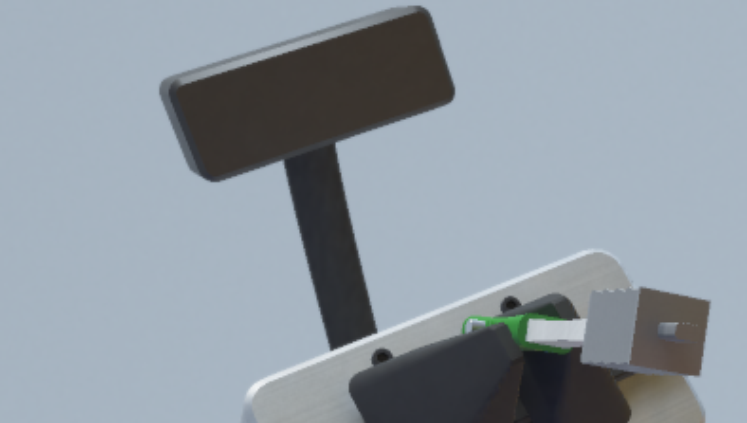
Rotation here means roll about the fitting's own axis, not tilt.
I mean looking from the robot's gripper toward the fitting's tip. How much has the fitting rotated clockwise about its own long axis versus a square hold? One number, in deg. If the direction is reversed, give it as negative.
-31
